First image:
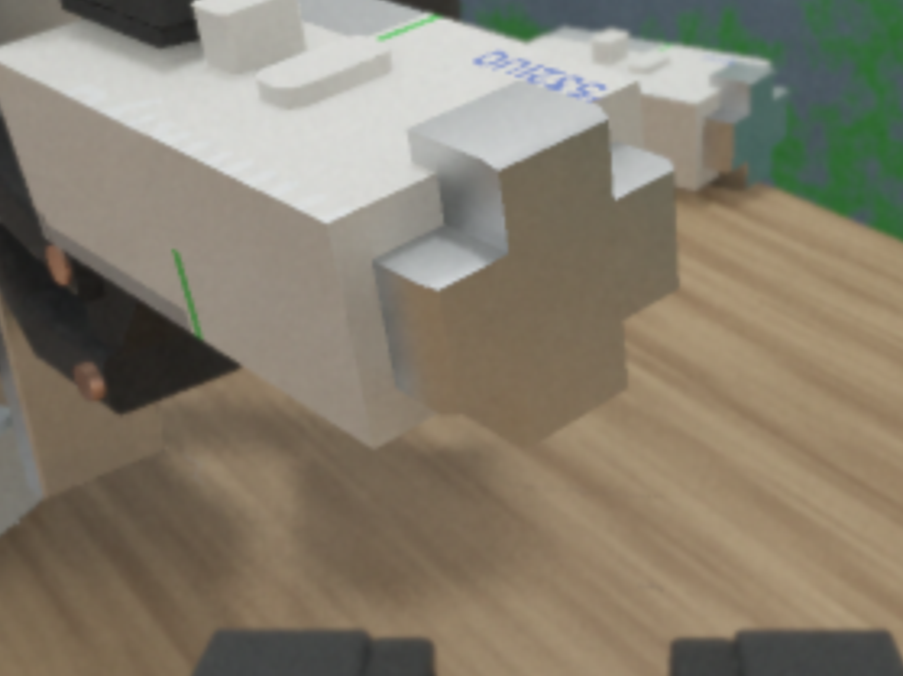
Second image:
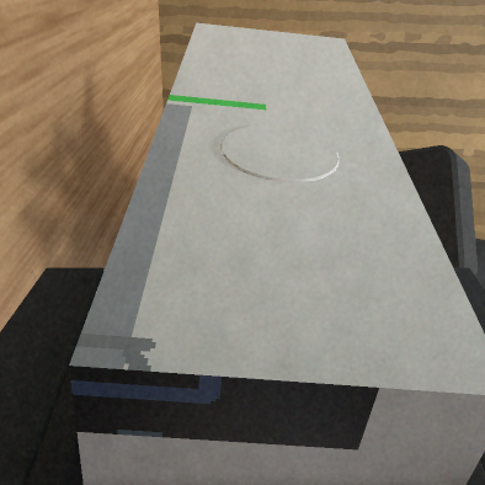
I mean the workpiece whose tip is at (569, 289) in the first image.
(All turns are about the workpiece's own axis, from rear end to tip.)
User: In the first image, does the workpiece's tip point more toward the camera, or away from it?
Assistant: toward

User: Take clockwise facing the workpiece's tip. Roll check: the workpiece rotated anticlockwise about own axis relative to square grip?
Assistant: yes
